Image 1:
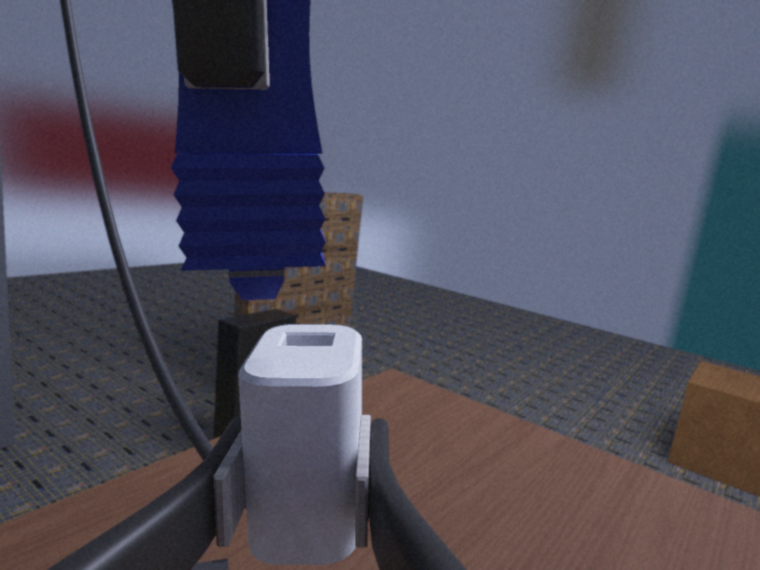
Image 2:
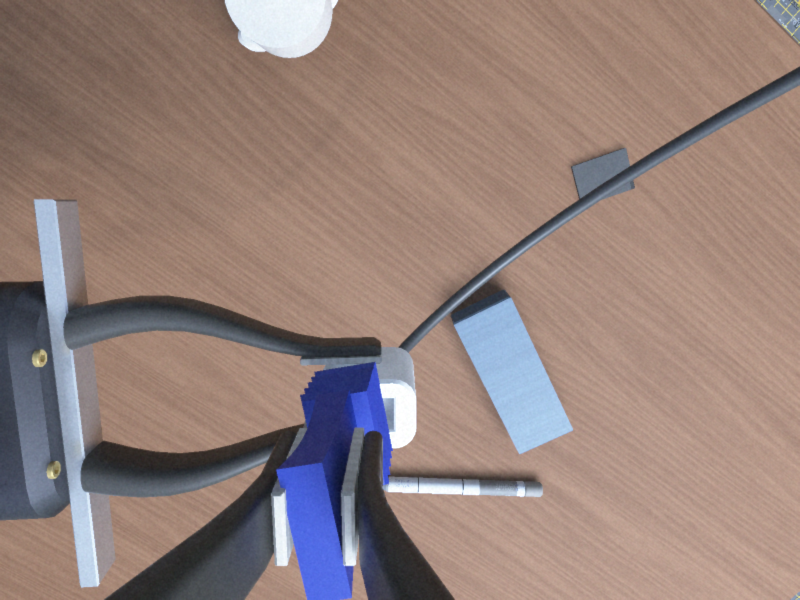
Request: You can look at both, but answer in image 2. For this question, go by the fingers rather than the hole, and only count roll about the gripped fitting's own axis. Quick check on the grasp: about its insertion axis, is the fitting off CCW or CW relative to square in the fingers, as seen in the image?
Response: CCW
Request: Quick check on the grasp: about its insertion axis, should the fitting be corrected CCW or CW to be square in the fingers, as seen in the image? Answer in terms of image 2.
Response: CW
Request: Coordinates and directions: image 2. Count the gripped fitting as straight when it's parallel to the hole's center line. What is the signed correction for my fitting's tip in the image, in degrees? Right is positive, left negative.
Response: -2°
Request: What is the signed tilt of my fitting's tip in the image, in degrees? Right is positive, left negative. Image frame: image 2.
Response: 2°
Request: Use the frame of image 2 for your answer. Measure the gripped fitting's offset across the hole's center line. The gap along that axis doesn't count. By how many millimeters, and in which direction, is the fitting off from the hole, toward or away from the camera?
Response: 7 mm toward the camera
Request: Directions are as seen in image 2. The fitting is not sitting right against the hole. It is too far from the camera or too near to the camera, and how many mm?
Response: Too near to the camera, by 7 mm.
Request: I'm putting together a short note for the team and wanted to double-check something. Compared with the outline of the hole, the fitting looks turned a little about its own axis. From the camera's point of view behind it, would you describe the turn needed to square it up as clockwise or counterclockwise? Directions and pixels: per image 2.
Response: Clockwise
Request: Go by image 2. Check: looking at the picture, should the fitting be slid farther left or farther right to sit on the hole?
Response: Farther right
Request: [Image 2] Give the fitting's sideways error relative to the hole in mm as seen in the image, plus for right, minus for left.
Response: -7 mm
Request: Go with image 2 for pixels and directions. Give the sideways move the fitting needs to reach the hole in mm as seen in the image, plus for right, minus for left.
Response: +7 mm
